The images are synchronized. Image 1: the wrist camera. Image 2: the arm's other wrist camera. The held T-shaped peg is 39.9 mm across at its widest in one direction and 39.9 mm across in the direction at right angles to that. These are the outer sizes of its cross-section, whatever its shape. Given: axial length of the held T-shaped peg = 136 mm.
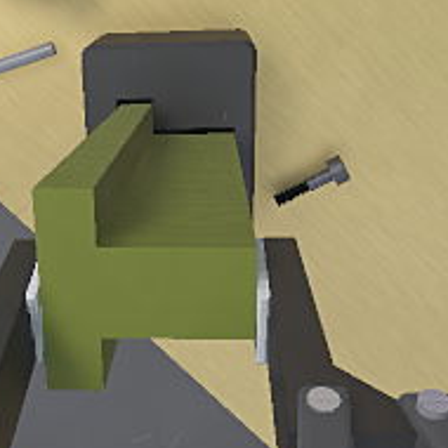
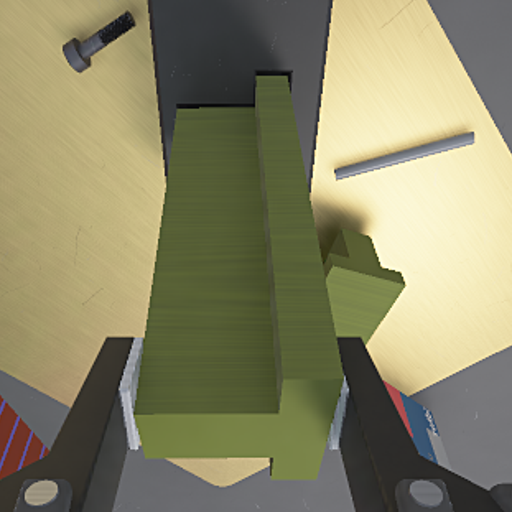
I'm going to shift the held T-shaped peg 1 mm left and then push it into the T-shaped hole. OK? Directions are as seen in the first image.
No. Tilt the held T-shaped peg's tail end 4.6° to the far side, pivoting on its tip. Then make that move, and guide it straight in.
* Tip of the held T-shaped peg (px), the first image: [178, 158]
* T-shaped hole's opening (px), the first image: [176, 155]
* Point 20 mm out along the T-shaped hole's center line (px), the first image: [174, 171]
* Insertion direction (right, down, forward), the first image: [0.09, -0.37, 0.93]
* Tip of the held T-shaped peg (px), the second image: [231, 131]
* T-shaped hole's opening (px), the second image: [233, 131]
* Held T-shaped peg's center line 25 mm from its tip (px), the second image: [231, 165]
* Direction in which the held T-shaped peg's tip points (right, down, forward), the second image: [-0.01, -0.77, 0.64]
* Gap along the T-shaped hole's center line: 2 mm
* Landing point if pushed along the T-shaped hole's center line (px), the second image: [231, 129]
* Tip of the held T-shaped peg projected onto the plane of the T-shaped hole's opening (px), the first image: [178, 157]
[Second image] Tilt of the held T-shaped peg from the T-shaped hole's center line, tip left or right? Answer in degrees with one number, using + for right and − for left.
-0.4
